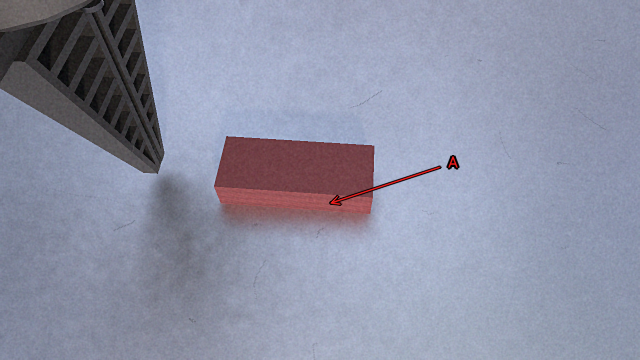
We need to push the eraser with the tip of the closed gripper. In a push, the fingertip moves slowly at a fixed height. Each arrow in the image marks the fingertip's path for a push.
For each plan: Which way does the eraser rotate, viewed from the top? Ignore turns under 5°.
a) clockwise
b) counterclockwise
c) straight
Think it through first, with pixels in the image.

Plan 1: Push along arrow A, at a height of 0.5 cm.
Center of mass: [297, 174]
Path: [439, 167] to [331, 202]
Looking along the push, its line passes 1.6 cm left of the center of mass.
Pushing on the left turns it clockwise.
Answer: a
